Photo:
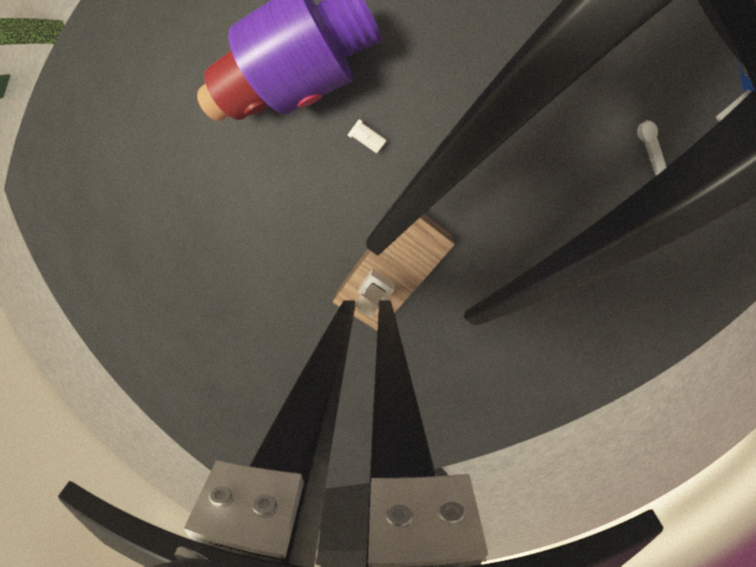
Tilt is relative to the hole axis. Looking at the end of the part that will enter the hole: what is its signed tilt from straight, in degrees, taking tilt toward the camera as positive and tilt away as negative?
-4.3°
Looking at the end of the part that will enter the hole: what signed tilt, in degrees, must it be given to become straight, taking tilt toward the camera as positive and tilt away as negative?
4.3°
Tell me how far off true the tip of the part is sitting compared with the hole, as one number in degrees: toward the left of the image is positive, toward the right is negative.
-10.2°
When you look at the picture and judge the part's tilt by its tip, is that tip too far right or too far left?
The tip is too far right.
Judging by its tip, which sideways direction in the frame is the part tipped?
Right
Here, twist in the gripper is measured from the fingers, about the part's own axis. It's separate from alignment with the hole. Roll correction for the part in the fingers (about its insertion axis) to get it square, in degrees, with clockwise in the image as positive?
-32.1°
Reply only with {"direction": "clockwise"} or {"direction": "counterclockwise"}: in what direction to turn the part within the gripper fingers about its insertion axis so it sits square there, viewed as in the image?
{"direction": "counterclockwise"}
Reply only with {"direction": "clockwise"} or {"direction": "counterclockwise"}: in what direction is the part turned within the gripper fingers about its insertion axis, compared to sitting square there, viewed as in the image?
{"direction": "clockwise"}
